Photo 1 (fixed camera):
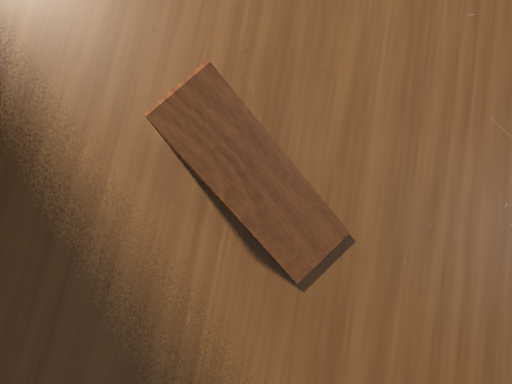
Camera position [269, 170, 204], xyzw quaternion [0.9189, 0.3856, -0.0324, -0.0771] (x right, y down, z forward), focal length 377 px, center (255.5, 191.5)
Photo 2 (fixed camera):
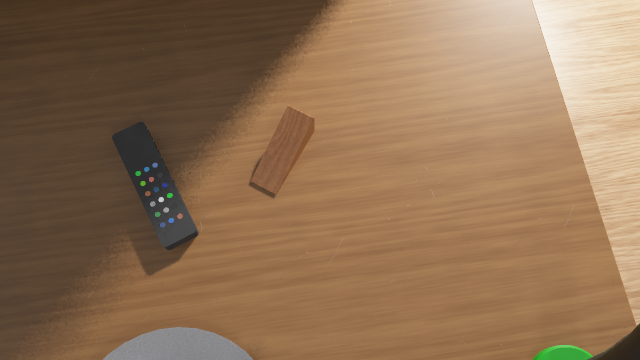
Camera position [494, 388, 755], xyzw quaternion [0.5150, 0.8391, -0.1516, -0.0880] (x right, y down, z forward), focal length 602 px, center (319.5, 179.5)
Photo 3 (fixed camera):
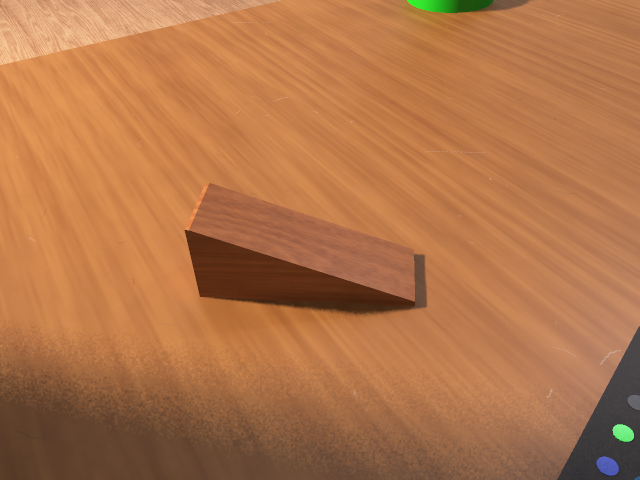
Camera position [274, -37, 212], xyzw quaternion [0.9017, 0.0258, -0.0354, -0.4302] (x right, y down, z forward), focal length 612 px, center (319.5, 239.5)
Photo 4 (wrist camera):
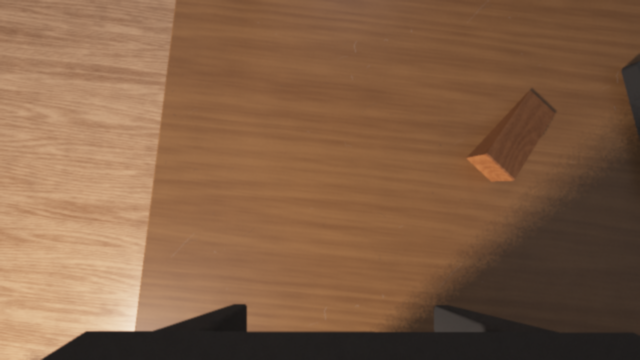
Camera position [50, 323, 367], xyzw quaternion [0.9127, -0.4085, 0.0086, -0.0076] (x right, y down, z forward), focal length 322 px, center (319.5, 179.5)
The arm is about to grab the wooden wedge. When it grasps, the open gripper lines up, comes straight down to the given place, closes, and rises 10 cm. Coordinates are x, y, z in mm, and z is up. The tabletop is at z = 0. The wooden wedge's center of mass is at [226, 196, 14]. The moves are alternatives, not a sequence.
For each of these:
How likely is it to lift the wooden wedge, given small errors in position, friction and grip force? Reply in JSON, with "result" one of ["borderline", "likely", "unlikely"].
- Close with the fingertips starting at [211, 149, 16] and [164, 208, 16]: {"result": "unlikely"}
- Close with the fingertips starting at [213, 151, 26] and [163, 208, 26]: {"result": "unlikely"}
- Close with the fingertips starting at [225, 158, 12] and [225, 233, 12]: {"result": "likely"}
